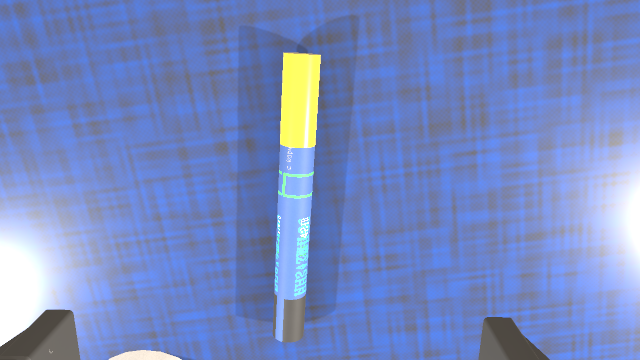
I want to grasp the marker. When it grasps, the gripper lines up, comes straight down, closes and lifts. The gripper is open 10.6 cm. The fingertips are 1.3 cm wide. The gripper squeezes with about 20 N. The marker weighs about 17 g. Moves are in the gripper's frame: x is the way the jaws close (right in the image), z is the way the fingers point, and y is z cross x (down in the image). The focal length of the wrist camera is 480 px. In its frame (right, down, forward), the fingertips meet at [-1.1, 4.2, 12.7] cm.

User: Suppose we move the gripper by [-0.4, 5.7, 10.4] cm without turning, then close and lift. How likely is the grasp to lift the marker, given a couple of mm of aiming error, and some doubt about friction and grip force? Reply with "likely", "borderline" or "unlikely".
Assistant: borderline

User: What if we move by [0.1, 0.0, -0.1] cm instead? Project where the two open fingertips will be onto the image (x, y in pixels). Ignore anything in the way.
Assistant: [79, 338] and [484, 345]
